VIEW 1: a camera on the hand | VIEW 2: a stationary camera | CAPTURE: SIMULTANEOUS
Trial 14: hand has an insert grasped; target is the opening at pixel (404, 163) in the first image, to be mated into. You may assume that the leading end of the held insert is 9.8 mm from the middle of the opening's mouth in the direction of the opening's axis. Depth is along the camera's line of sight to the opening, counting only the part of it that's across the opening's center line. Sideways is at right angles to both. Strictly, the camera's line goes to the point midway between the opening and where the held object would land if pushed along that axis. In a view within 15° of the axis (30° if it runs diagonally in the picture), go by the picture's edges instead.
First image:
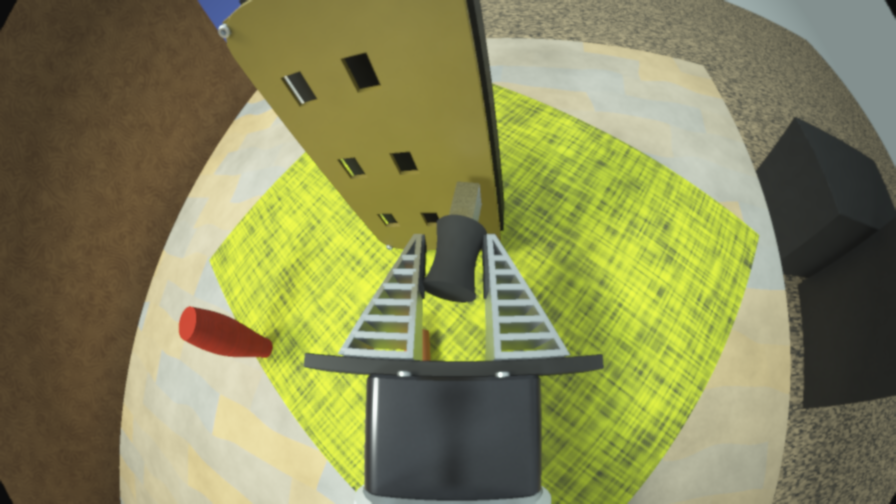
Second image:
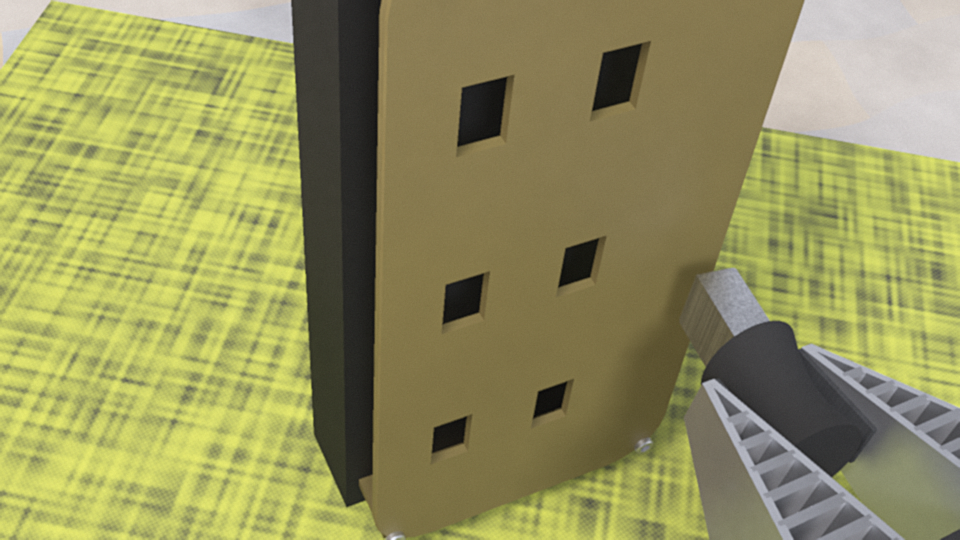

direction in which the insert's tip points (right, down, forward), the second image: [-0.33, -0.72, 0.61]
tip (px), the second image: (705,293)
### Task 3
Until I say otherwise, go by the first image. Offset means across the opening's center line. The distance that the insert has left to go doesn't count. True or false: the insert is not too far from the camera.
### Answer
False
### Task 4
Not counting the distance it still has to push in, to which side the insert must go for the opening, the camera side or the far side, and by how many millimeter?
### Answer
To the camera side, 1 mm.
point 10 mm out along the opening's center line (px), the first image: (400,180)
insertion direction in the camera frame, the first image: [0.10, -0.91, 0.39]
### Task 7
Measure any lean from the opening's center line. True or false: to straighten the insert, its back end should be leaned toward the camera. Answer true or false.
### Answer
true
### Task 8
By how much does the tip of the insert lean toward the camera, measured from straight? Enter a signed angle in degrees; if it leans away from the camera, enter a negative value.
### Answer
2°
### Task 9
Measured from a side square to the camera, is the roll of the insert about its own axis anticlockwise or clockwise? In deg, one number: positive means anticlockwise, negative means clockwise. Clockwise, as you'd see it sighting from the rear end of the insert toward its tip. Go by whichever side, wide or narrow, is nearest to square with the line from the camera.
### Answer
12
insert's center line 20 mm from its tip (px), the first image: (462,229)
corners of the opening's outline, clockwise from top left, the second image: (565,247), (606,235), (595,284), (555,297)
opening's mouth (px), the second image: (580,267)
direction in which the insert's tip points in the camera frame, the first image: [0.20, -0.91, 0.37]
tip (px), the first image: (469,192)
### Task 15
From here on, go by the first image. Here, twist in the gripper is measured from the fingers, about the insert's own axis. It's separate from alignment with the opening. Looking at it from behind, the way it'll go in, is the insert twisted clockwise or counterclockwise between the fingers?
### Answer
counterclockwise
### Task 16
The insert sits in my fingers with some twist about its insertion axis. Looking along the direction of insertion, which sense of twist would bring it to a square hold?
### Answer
Clockwise
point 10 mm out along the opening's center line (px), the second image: (602,298)
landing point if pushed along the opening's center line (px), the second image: (684,265)
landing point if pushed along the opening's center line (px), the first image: (471,176)
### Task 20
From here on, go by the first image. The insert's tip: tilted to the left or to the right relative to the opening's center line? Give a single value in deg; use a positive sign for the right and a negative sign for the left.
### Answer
5
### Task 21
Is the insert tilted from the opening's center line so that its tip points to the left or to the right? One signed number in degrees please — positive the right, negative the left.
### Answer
5
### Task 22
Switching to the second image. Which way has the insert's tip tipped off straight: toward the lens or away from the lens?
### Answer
Away from the lens, by 3°.
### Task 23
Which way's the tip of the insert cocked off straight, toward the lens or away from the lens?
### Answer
Away
